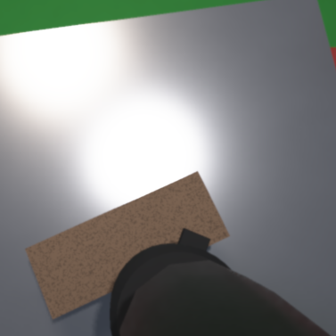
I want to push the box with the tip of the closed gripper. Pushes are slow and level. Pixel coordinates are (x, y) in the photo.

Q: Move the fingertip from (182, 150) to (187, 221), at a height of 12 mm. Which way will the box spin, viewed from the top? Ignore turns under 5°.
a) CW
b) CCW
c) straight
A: a
